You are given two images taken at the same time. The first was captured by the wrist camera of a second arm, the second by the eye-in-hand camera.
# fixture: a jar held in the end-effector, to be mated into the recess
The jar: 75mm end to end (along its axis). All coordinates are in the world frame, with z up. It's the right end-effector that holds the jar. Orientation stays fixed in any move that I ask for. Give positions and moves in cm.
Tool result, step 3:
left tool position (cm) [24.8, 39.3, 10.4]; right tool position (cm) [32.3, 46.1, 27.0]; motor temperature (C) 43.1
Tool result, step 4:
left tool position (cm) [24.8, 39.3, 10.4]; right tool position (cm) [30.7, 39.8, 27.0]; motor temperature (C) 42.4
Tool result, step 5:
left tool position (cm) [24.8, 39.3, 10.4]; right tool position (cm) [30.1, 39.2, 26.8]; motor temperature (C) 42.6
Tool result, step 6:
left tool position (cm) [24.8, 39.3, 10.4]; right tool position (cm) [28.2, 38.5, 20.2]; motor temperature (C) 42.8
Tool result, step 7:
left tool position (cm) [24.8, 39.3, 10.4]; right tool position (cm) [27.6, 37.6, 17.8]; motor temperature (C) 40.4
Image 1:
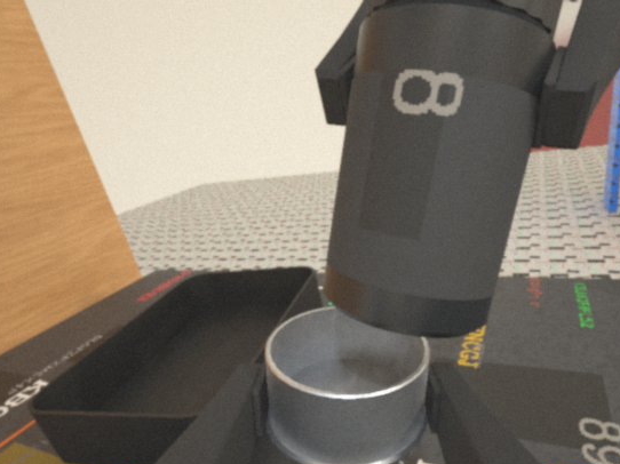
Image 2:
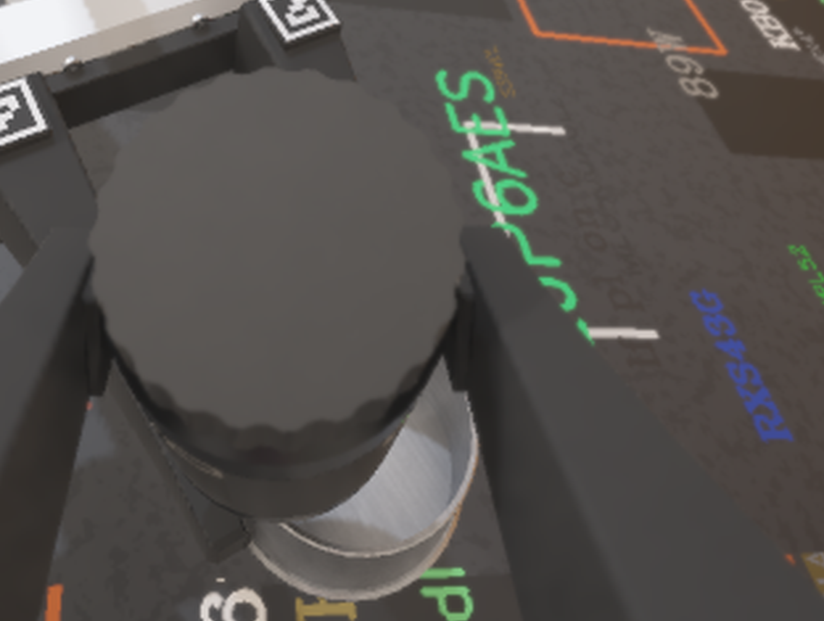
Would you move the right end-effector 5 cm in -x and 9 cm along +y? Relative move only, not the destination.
[-5.0, 9.0, 0.0]
